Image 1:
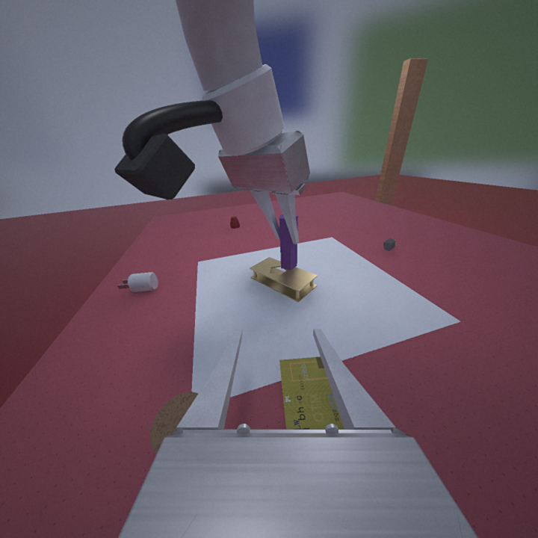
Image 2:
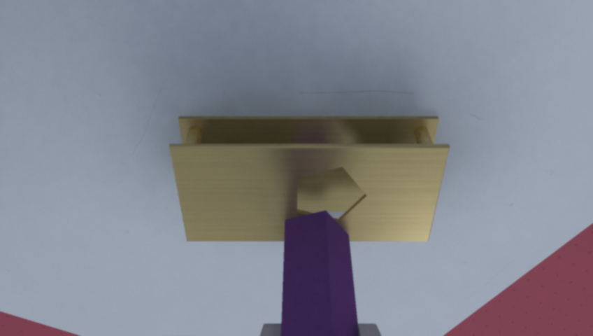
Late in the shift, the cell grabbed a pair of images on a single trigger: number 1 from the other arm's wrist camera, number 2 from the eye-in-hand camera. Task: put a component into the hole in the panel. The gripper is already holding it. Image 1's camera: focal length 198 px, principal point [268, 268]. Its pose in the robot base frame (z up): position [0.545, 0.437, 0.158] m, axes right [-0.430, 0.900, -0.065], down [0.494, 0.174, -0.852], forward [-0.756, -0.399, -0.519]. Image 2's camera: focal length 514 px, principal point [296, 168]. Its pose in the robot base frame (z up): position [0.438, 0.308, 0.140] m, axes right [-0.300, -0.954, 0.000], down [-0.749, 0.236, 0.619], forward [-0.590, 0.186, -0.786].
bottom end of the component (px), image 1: [288, 265]
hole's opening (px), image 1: [277, 270]
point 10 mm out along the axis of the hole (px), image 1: [277, 264]
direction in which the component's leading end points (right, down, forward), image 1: [0.06, 0.85, 0.52]
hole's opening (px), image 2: [328, 195]
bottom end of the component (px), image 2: [313, 234]
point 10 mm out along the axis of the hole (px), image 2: [329, 215]
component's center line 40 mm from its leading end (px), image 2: [316, 327]
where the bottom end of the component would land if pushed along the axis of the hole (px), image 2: [313, 234]
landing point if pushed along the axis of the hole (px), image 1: [288, 265]
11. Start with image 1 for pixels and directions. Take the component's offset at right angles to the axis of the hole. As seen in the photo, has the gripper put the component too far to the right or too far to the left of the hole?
It has put it too far to the right.
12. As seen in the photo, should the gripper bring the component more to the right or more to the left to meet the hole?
It should bring it more to the left.
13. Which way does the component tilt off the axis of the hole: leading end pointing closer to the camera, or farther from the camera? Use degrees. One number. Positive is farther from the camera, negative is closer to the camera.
0
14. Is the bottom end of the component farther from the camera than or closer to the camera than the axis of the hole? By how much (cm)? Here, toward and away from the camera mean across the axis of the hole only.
farther, 1.15 cm
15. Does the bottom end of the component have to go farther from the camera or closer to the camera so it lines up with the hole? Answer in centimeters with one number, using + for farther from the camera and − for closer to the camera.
-1.15
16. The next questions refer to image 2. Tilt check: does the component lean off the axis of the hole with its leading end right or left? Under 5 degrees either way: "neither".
neither
